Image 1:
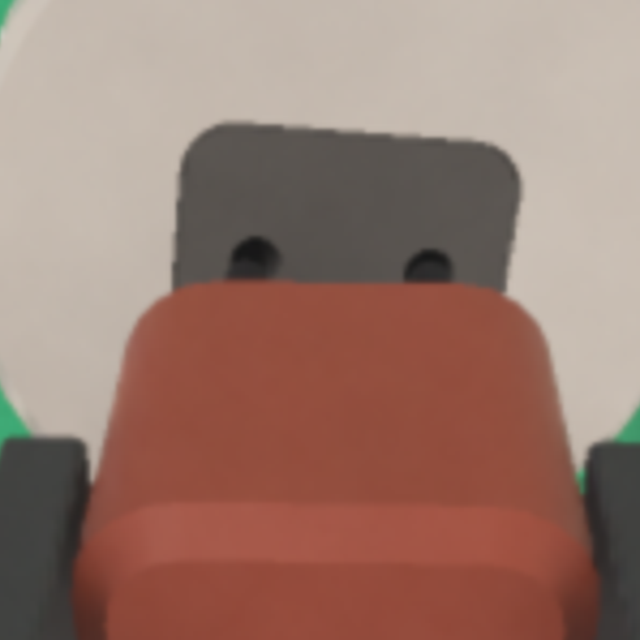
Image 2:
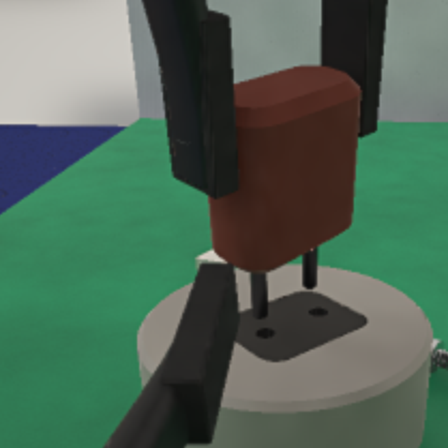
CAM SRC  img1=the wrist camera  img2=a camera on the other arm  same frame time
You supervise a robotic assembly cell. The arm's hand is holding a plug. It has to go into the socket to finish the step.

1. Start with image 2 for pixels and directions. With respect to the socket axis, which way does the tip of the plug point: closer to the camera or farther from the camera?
Farther
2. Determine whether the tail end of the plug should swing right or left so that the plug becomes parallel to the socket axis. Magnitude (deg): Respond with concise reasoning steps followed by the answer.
Tip at (285, 300)
50 mm back along its center line: (284, 123)
If it were straight, that would be at (282, 113)
The difference has a component of 2.2 px right
At about 4.3 px/mm, that's 2.2 / 4.3 = 0.5 mm
Its tail end leans asin(0.5 / 50) = 1° that way, so its tip points left
So: Left, 1°
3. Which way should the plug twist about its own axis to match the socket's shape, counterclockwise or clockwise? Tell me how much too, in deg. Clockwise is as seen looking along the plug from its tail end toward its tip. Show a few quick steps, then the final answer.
Across its tip, its midline runs from (254, 318) to (314, 283)
Matched to the socket, that would run from (251, 316) to (317, 284)
So it's rolled about 6° counterclockwise
So: Clockwise, 6°
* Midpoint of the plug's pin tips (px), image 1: (337, 278)
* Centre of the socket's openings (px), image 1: (342, 267)
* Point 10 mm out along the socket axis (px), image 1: (354, 298)
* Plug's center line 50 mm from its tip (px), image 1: (334, 571)
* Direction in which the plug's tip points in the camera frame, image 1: [0.03, -0.58, 0.81]
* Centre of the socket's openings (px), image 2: (292, 322)
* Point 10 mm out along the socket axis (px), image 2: (292, 290)
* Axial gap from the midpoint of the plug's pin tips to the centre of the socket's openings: 7.0 mm
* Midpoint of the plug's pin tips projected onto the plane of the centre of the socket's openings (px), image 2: (285, 322)
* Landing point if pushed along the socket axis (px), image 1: (329, 256)
